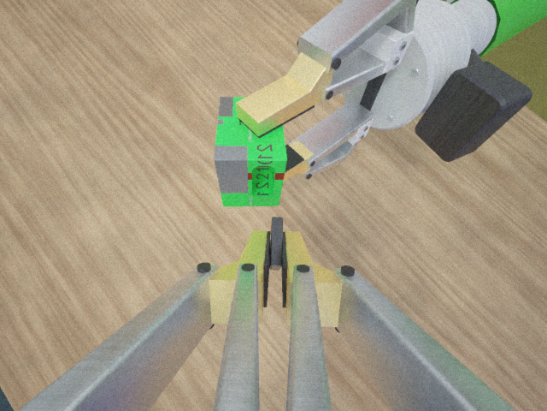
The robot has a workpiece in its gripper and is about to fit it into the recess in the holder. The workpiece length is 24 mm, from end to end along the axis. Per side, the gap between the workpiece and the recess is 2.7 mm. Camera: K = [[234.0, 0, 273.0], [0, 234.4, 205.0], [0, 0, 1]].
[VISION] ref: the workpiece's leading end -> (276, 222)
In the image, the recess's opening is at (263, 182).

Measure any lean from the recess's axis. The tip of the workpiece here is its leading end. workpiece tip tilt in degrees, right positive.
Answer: 5.2

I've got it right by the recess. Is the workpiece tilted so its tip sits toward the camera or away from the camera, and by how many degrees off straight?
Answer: Tip toward the camera, 11.8°

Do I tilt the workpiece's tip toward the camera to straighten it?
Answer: No.

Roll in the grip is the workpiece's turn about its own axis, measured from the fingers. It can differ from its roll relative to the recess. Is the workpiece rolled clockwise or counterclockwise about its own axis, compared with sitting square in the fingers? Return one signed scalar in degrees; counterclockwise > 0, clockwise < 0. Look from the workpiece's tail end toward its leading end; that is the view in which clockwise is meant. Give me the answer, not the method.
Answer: -2.7

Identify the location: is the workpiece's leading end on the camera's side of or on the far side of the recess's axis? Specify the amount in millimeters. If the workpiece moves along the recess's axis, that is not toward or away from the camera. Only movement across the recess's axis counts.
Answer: 16.6 mm to the far side

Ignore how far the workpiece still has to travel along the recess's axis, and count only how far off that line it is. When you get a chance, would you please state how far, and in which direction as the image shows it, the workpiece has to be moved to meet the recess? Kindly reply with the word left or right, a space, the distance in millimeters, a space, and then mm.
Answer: left 5.4 mm

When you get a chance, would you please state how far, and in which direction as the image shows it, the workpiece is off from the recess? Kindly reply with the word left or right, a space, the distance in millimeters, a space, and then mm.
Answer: right 5.4 mm

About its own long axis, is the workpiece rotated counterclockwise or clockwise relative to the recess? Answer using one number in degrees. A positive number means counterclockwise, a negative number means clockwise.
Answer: +2.2

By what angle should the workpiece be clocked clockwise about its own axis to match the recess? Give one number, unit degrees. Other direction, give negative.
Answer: +2.2

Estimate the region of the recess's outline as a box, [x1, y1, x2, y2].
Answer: [252, 166, 276, 196]

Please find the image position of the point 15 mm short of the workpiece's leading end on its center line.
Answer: (275, 250)

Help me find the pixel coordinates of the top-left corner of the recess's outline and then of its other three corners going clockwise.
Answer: (252, 166), (276, 166), (272, 196), (252, 196)

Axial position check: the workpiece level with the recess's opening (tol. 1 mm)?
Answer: no

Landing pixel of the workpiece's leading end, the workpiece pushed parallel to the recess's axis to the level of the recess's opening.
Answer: (274, 200)

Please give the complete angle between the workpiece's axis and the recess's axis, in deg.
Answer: 12.8
